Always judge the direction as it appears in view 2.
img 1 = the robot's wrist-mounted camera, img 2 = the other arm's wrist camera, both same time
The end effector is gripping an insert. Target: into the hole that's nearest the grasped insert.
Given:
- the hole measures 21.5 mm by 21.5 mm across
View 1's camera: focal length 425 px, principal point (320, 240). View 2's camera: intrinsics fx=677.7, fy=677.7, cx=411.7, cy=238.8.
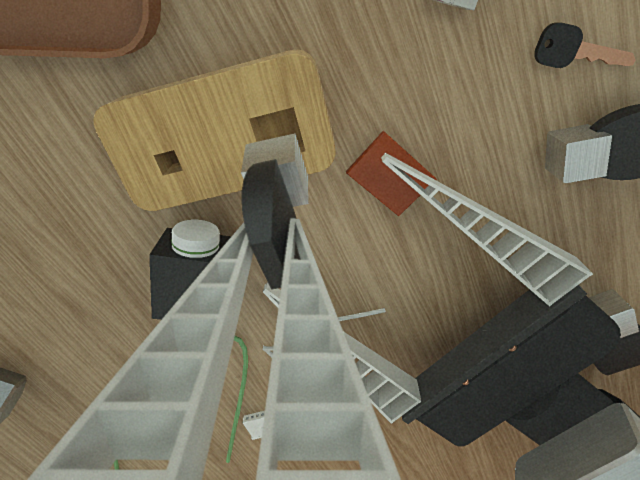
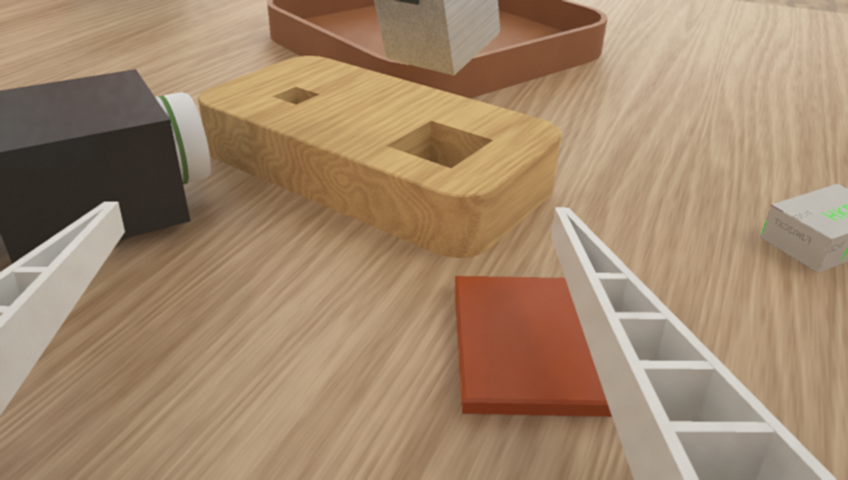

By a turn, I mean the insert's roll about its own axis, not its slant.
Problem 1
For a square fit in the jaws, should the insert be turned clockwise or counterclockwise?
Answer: clockwise
